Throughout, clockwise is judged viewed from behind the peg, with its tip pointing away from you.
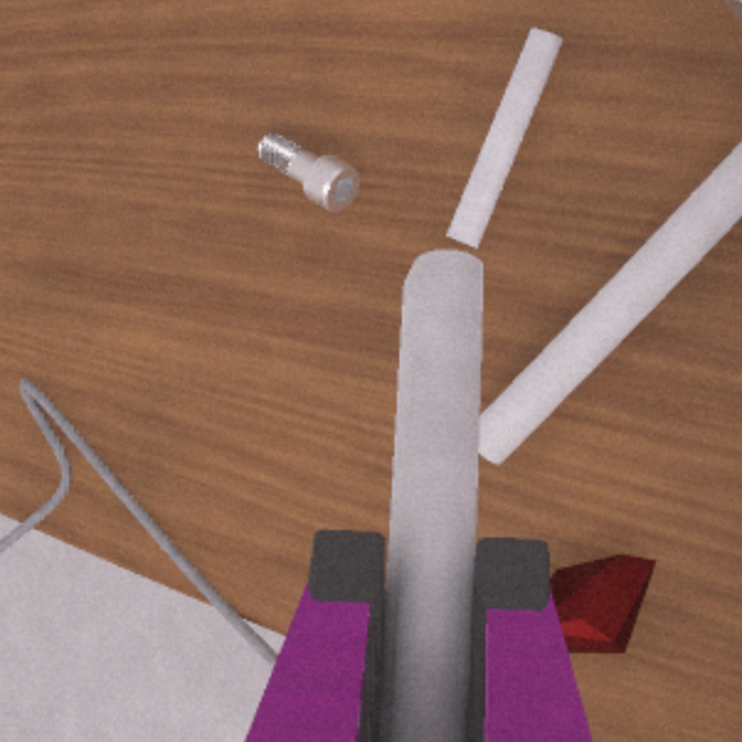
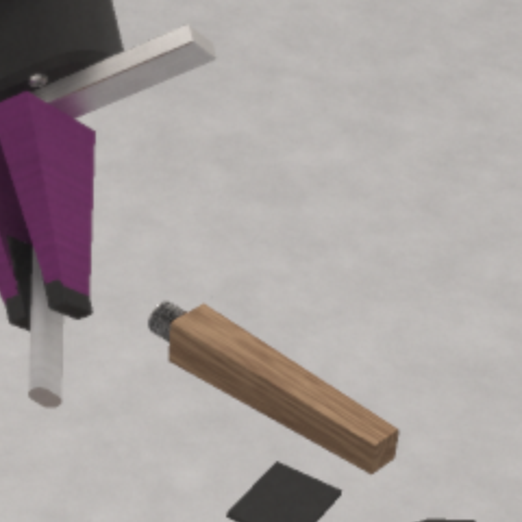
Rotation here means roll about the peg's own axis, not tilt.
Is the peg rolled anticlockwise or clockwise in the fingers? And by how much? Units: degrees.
Clockwise, 14°
